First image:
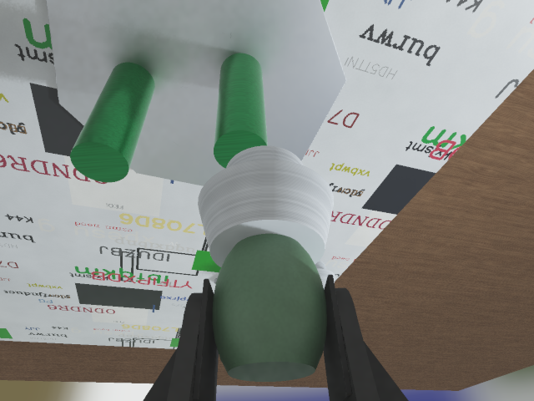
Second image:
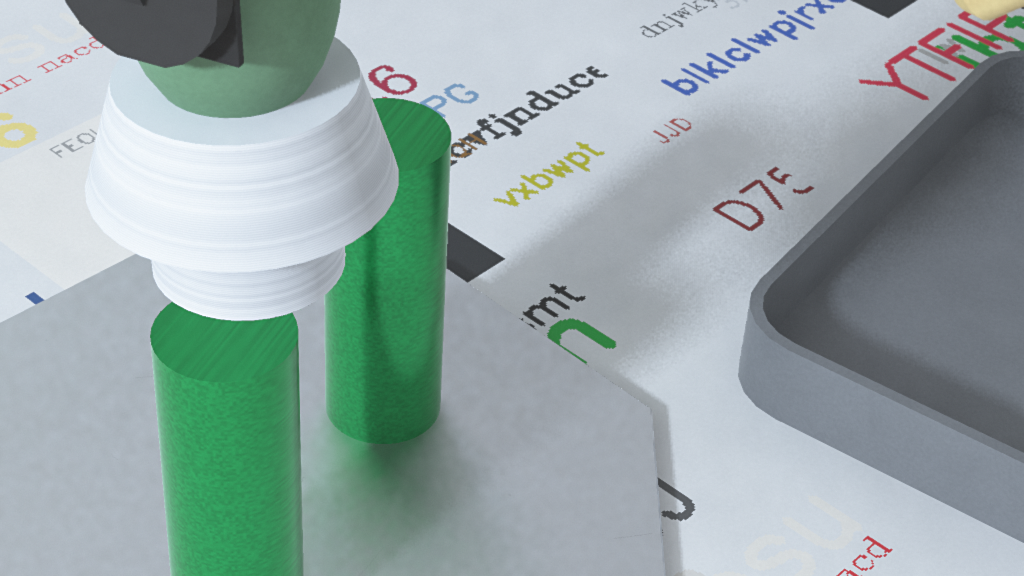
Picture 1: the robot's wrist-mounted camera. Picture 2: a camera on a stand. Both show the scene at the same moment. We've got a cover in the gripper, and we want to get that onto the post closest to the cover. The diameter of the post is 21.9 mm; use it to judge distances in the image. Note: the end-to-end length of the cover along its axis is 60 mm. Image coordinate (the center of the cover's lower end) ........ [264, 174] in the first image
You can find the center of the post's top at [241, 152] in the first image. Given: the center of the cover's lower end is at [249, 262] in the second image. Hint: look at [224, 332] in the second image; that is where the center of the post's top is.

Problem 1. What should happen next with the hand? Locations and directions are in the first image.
Swing the cover's tail end 2.5° to the near side, pivoting on its leading end. Shift the cover 8 mm left and 11 mm to the far side. Then push it straight on.
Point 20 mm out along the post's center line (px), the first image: [240, 189]
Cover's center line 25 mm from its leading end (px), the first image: [267, 239]
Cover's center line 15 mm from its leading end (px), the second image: [242, 171]
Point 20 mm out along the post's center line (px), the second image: [218, 226]
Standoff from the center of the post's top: 24 mm
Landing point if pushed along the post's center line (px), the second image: [254, 390]
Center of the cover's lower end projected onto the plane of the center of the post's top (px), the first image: [262, 130]

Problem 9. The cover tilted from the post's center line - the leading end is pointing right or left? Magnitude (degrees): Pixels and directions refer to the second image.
1.5° right
